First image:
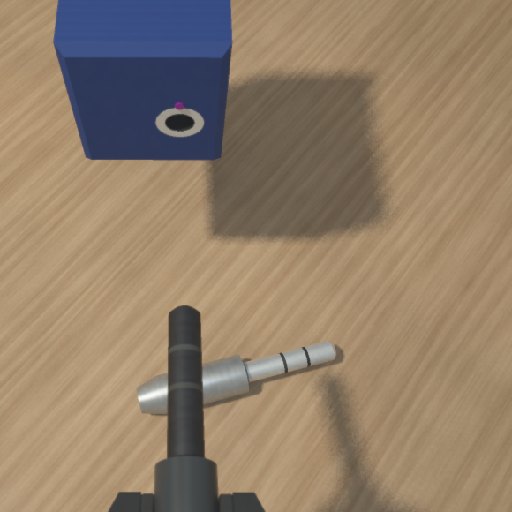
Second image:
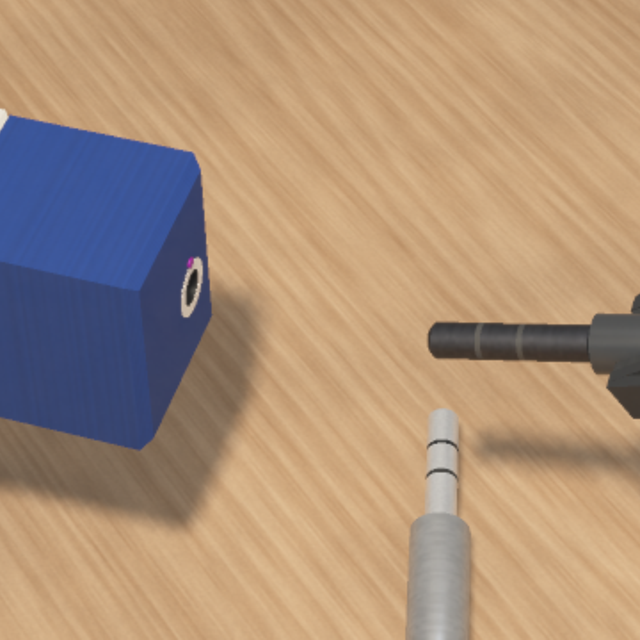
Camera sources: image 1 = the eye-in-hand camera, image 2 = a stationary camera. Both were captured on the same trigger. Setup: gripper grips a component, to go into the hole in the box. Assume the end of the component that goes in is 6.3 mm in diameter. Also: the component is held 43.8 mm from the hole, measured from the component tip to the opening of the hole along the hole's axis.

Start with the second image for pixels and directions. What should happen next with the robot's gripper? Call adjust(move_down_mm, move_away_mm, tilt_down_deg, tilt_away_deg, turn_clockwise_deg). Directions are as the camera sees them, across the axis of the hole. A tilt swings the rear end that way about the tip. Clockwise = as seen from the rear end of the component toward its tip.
adjust(0.0, -1.7, 10, 11, 0)
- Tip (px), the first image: [184, 311]
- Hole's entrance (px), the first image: [179, 122]
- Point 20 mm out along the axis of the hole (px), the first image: [179, 201]
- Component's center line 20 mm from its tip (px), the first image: [185, 408]
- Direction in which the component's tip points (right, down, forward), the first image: [-0.01, -0.78, 0.63]
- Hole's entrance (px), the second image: [191, 287]
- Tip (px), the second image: [431, 340]
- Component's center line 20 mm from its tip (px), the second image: [541, 342]
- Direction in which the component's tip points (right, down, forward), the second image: [-0.91, 0.04, 0.41]
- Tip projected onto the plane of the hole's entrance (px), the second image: [194, 288]
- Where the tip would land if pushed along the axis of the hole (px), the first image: [184, 126]
